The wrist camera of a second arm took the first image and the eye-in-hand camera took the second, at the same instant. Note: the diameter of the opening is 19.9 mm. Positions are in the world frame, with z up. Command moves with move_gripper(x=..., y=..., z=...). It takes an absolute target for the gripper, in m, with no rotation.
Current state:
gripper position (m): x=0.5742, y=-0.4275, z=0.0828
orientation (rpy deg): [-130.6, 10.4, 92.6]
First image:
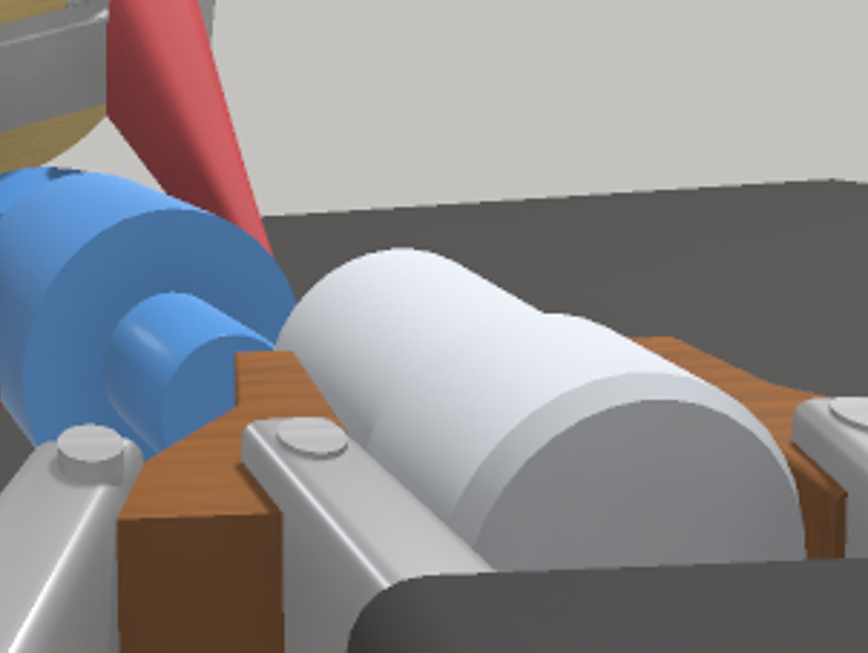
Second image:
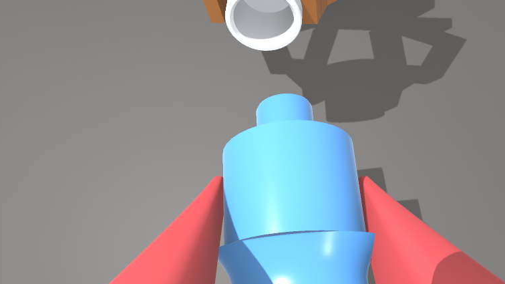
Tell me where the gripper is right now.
x=0.5742, y=-0.4275, z=0.0828
